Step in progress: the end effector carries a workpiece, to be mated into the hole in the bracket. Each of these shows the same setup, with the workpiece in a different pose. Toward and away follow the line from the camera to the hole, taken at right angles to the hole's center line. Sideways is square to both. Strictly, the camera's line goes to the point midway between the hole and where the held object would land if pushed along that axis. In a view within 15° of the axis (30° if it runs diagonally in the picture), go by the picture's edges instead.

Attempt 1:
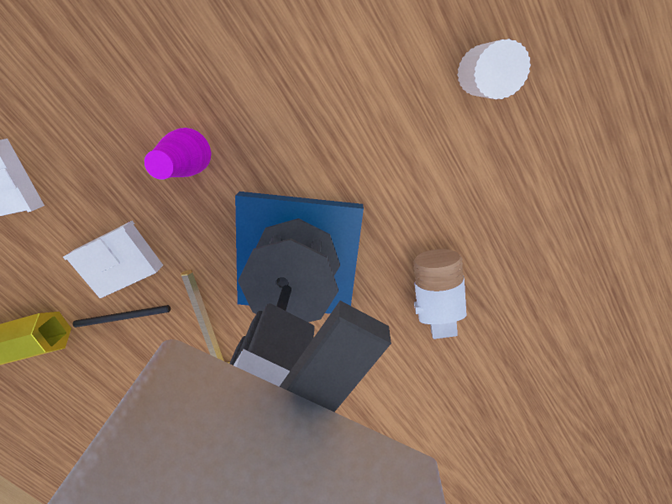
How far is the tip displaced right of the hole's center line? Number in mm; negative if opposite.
3

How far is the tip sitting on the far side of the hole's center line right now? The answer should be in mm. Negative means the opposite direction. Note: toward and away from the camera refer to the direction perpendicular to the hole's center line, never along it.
2

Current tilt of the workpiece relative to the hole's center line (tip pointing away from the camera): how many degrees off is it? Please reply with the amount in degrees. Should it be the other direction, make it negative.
-3.7

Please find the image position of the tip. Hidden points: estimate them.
(287, 288)

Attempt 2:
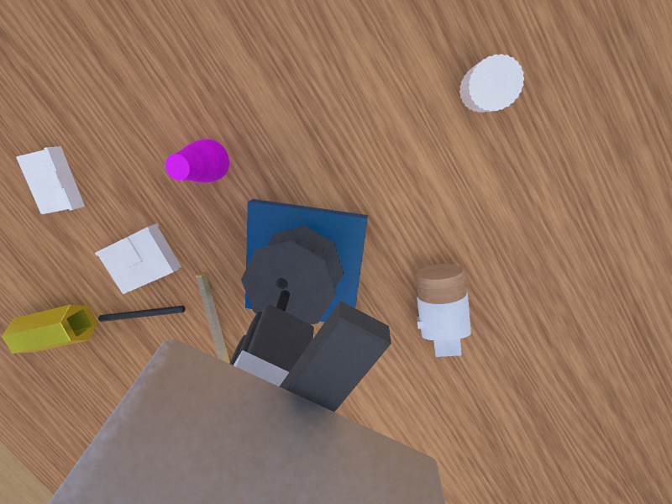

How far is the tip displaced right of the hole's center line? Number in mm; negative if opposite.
3

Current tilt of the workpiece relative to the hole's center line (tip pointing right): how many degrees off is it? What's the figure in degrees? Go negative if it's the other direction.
-7.0

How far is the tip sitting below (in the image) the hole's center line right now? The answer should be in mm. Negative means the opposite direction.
2

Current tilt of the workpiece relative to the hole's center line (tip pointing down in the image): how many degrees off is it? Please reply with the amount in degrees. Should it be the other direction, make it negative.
-5.7

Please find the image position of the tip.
(285, 293)

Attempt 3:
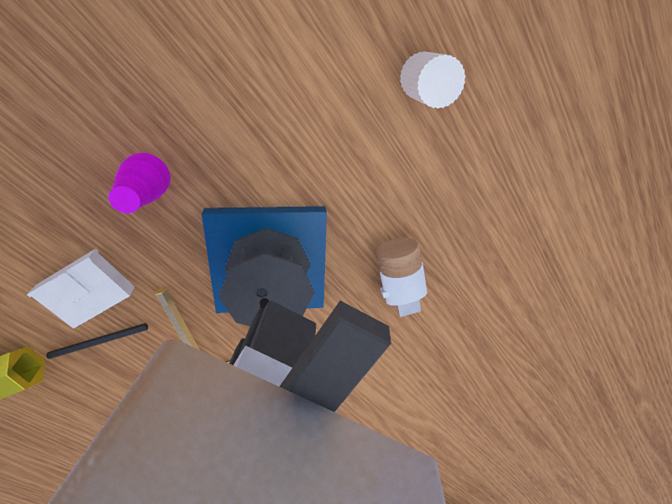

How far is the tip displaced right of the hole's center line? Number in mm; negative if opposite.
1

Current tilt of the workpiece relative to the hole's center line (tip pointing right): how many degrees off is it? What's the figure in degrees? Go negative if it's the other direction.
-3.4

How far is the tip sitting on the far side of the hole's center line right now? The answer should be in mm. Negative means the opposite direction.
-2

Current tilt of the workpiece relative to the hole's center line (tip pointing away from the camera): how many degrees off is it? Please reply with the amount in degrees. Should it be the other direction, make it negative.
8.5

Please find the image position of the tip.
(264, 301)

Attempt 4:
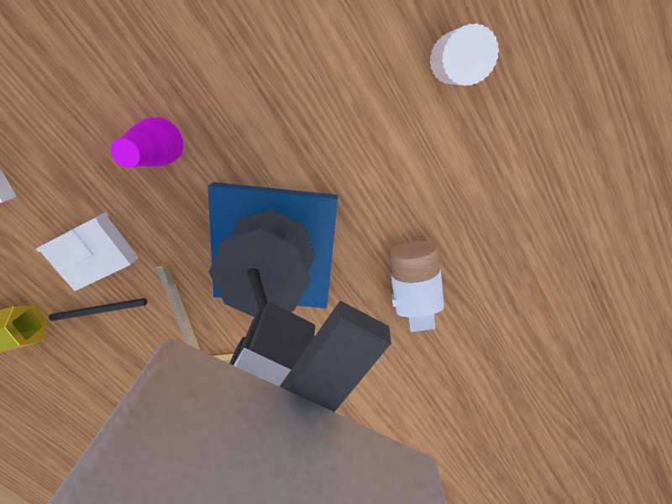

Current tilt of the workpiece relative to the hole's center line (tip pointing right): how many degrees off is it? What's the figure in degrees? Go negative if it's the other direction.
-30.3

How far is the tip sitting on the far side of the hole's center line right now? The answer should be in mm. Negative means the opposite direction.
-4

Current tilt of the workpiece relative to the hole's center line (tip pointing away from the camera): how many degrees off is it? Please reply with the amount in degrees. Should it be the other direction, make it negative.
-9.5

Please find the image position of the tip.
(253, 273)

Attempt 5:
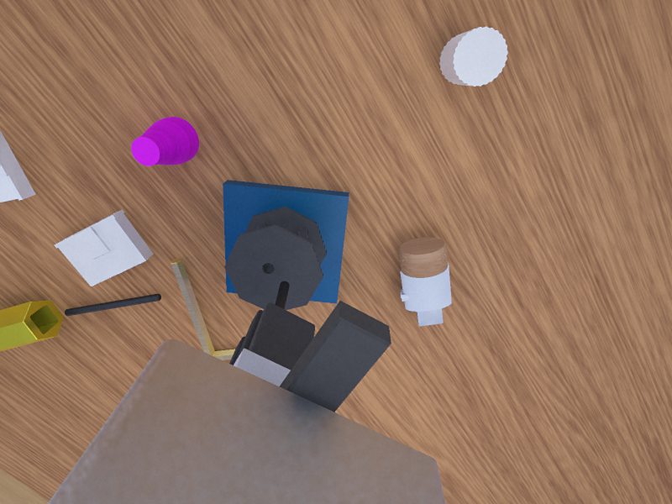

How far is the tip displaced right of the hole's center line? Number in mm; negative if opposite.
9

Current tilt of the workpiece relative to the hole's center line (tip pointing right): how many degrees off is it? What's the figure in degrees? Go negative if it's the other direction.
-3.4

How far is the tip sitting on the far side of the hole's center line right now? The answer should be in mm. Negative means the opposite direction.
1

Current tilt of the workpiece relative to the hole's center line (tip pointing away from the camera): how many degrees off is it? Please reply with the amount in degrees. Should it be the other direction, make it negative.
-6.1

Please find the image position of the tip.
(284, 284)

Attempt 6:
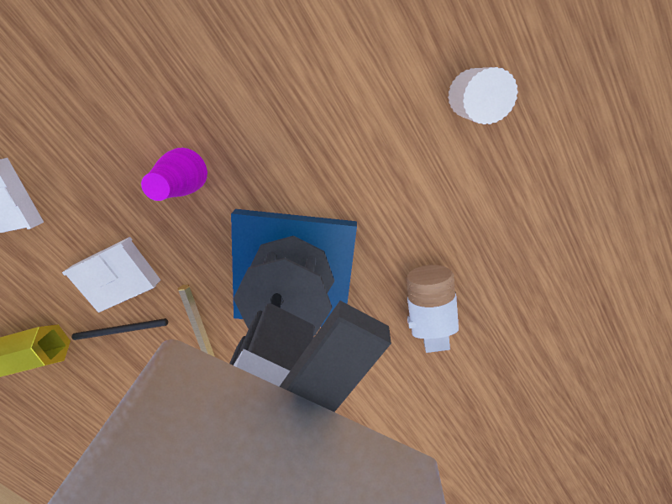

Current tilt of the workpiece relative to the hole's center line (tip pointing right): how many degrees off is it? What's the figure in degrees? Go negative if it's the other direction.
-5.1

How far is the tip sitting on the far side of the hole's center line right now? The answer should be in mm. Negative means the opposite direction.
-2

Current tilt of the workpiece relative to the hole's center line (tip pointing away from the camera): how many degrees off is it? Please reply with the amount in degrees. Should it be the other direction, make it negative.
3.1

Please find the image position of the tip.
(277, 296)
